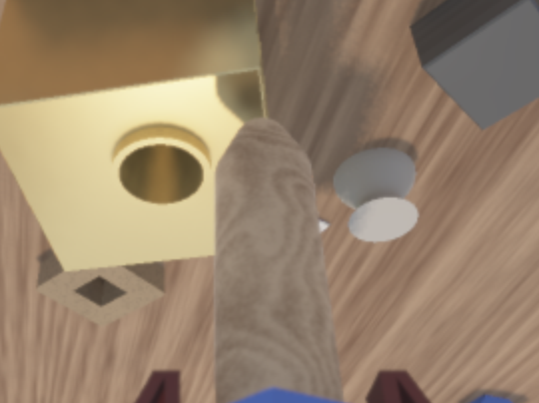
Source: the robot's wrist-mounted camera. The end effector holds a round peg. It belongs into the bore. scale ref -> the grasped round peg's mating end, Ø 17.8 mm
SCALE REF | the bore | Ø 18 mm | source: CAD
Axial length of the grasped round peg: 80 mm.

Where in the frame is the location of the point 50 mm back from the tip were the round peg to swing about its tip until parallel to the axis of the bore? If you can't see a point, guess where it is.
(279, 366)
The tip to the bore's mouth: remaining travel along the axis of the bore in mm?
2.5 mm
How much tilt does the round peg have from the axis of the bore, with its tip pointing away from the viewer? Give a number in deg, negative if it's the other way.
+5
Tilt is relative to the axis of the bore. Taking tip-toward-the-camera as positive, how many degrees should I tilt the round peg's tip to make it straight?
5 degrees
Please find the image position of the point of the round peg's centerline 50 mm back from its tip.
(275, 350)
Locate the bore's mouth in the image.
(161, 175)
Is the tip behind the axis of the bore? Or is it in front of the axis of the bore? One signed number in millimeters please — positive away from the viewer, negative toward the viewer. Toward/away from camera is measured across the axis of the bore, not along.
-11.8
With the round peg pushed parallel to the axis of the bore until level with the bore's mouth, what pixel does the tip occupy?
(259, 129)
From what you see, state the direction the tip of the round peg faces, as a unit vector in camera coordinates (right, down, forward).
[0.03, -0.75, 0.66]
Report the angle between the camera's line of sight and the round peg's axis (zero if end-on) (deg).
38°
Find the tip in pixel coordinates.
(260, 138)
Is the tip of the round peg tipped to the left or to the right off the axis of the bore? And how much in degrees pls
right, 1°
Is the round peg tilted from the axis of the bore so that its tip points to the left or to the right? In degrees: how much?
right, 1°
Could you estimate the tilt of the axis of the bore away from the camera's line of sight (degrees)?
46°
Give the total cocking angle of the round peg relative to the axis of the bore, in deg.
5°
